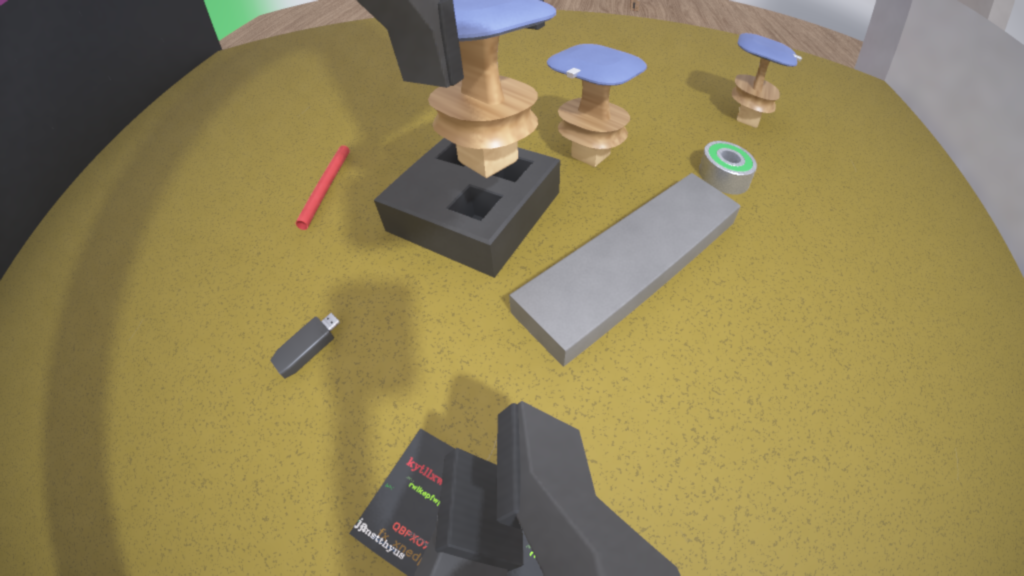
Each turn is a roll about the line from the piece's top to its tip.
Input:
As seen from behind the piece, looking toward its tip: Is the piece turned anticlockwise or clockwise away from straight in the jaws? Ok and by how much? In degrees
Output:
Clockwise, 16 degrees
